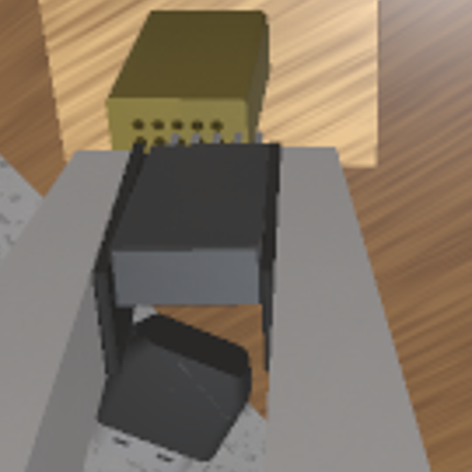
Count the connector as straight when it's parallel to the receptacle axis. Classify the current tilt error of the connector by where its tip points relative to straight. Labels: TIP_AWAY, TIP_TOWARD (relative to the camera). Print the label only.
TIP_AWAY
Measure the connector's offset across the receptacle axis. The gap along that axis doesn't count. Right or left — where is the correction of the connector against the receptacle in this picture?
Left
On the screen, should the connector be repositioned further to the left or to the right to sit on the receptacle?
It should be repositioned further to the left.
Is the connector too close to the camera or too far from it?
Too close
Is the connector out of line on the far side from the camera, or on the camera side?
On the camera side, 4.4 mm.
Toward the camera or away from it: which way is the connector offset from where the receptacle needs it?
Toward
